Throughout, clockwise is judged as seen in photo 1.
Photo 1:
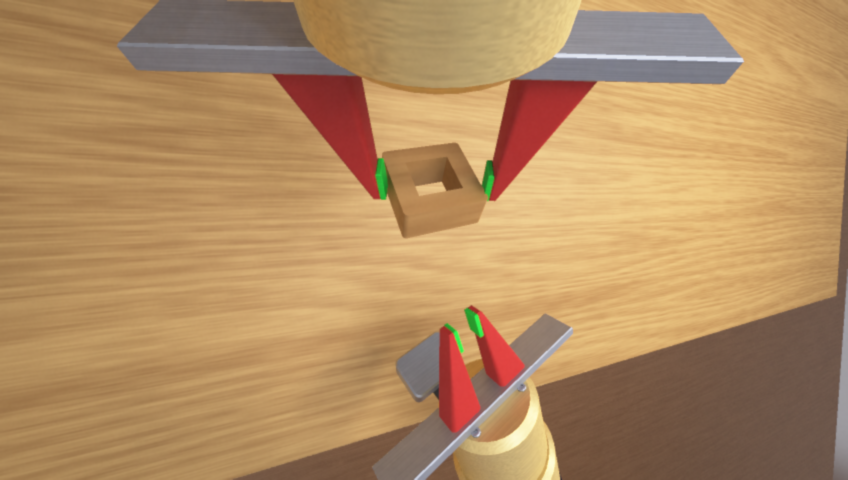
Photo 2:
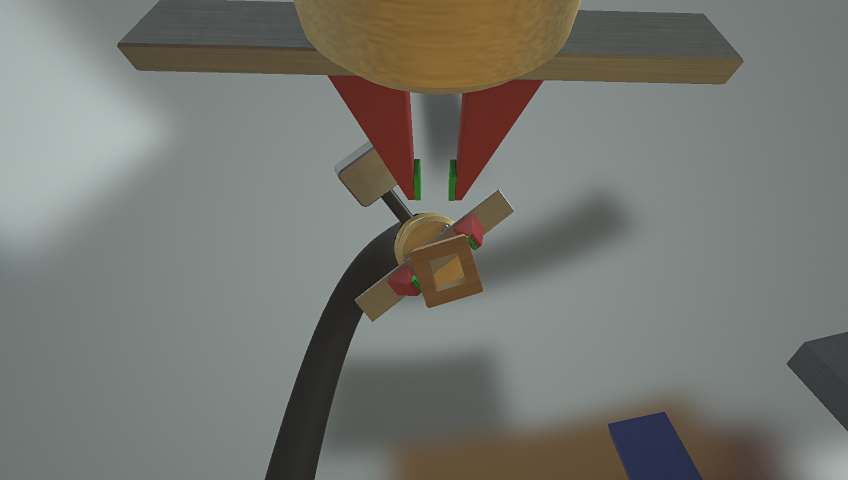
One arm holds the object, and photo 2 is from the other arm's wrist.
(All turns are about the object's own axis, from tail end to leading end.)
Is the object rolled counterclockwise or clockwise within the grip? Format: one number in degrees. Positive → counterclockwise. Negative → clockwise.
20
